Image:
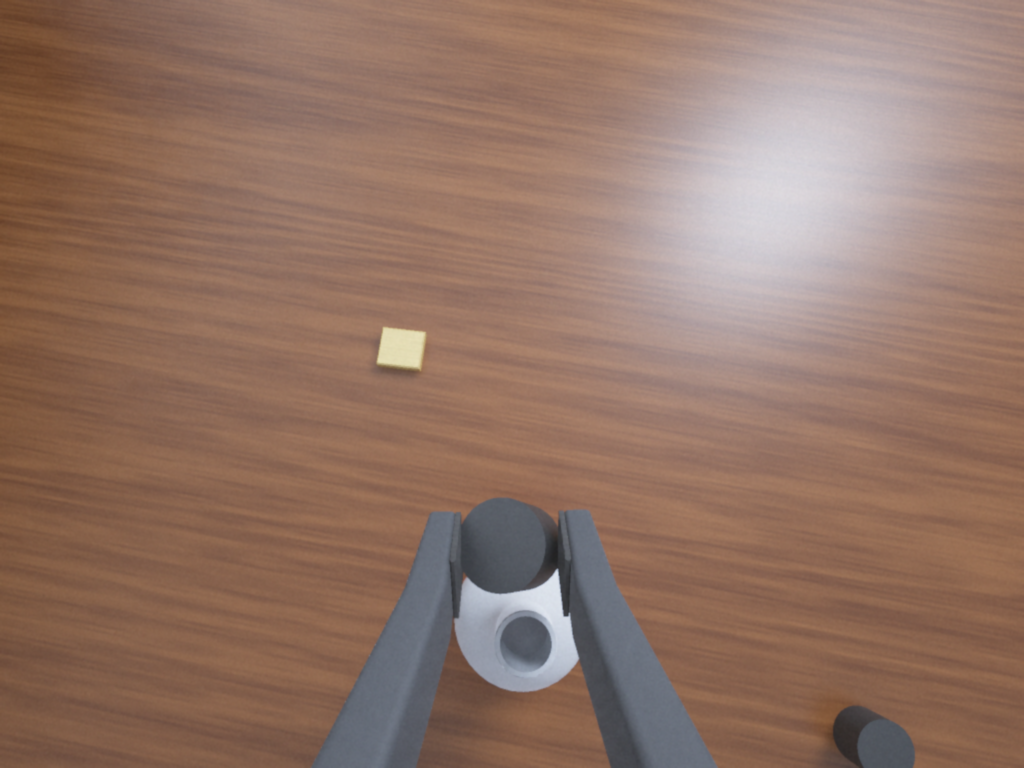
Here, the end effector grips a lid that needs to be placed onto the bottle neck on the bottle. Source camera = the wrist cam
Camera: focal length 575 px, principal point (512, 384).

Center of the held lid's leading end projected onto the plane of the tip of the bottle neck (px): (521, 545)
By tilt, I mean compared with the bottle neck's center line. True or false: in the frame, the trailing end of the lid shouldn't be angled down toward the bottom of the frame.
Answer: False
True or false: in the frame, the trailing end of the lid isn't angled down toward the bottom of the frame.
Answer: True
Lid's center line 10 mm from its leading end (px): (508, 545)
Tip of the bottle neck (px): (525, 644)
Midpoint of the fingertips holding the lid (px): (510, 538)
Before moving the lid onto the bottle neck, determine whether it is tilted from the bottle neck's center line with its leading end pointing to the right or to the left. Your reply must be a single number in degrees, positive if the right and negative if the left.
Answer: 18
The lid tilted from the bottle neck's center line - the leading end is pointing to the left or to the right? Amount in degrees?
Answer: 18° right
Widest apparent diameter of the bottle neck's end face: 69 px
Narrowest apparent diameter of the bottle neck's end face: 63 px
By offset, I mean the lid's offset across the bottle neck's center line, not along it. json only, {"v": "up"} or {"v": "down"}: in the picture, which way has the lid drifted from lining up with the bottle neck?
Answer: {"v": "up"}
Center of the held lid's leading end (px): (522, 546)
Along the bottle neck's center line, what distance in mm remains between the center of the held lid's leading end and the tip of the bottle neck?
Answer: Can't tell exactly when looking along the axis: probably 0 to 11 mm. A look from the side would settle it.
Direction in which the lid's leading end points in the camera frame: [0.30, 0.28, 0.91]
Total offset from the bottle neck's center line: 22.0 mm
